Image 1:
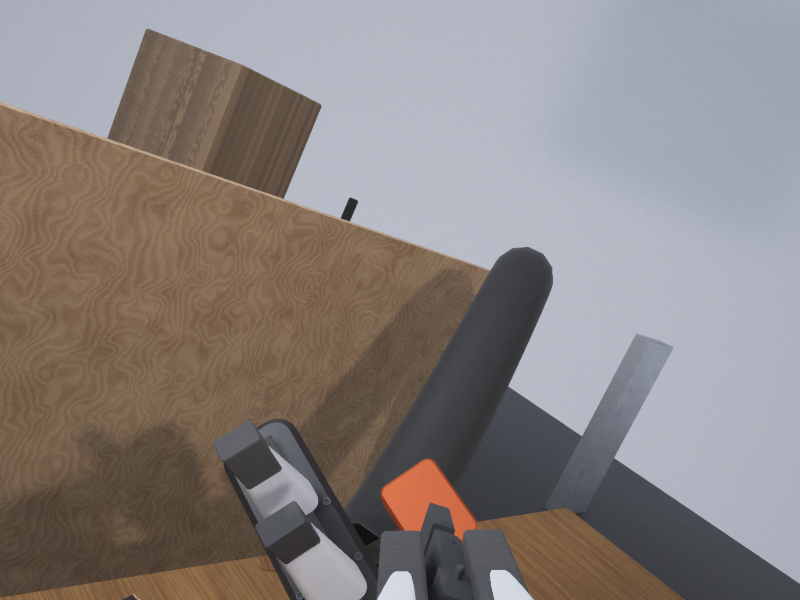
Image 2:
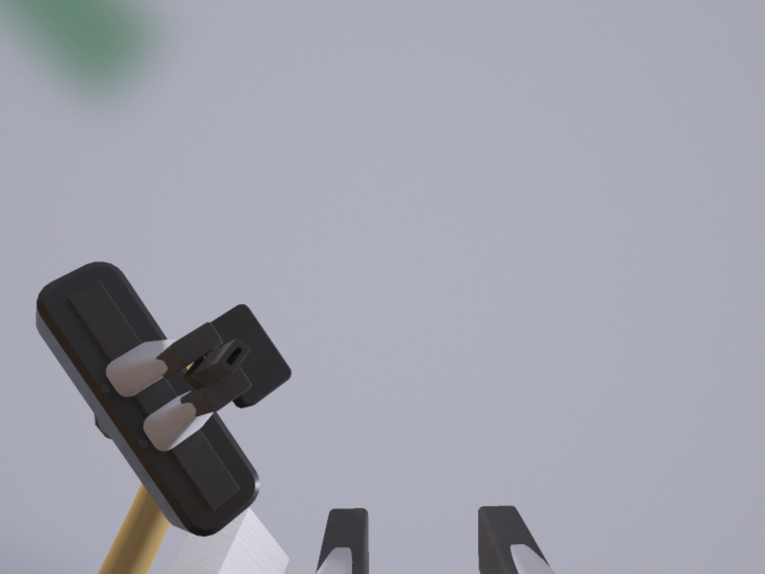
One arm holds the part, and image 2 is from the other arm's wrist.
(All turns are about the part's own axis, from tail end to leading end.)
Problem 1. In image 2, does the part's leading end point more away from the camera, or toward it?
Toward
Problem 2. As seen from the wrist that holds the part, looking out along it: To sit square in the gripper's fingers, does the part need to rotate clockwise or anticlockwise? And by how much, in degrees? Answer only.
19° anticlockwise
